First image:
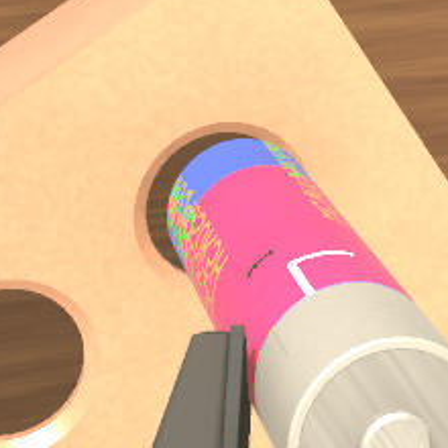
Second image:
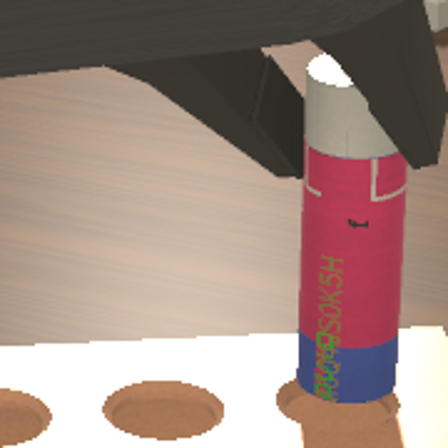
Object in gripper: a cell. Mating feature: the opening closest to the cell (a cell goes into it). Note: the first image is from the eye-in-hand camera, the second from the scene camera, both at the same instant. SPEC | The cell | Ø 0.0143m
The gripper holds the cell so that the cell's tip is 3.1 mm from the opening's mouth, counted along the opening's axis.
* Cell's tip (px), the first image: (239, 209)
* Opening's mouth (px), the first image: (225, 211)
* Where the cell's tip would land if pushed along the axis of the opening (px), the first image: (233, 199)
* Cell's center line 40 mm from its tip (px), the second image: (356, 132)
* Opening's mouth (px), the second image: (337, 401)
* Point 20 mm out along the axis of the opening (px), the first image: (270, 283)

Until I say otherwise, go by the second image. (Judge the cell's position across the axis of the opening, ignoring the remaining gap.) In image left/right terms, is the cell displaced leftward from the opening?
No

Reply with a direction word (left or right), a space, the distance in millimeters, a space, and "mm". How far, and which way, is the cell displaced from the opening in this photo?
right 1.2 mm
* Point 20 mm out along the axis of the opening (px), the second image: (342, 281)
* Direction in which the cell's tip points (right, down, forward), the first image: [-0.28, -0.11, 0.95]
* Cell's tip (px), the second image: (346, 381)
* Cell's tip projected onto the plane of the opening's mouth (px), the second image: (345, 399)

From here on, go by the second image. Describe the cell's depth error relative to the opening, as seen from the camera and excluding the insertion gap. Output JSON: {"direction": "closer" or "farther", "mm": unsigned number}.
{"direction": "farther", "mm": 0.7}

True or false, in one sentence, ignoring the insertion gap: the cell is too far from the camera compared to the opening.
True, it is too far from the camera.
